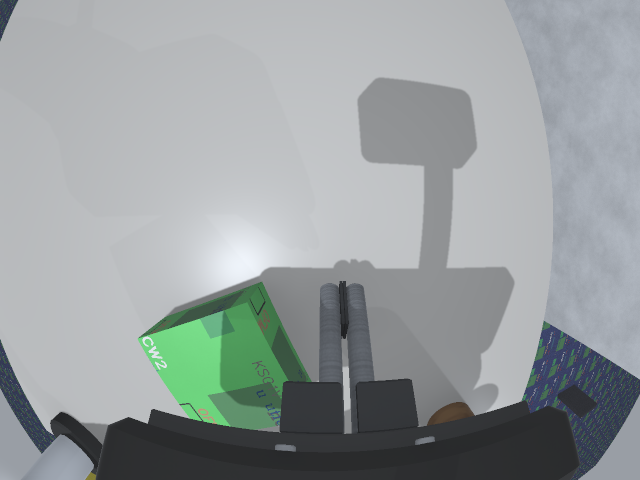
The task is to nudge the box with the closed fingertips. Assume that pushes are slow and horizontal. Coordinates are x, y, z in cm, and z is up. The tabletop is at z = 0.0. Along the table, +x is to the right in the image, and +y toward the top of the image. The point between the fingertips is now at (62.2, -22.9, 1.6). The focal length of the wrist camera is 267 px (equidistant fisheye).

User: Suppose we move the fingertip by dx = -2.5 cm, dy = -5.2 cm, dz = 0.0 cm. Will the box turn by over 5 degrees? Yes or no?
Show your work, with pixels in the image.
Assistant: The push goes from (341, 289) to (287, 386).
In the image, it goes mostly down.
The center of mass is at (228, 367).
The push's line passes right of the center of mass.
Pushing down, right of the center of mass, turns it clockwise.
Answer: Yes

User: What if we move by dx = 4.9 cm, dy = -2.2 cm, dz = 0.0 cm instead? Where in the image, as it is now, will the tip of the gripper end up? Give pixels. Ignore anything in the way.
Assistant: (440, 329)

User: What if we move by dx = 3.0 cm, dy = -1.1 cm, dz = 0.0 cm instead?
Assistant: (406, 311)

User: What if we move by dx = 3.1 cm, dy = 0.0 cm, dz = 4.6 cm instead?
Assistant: (459, 335)

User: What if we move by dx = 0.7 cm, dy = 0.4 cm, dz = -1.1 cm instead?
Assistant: (354, 274)

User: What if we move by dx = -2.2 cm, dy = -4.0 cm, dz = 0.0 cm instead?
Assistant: (293, 368)
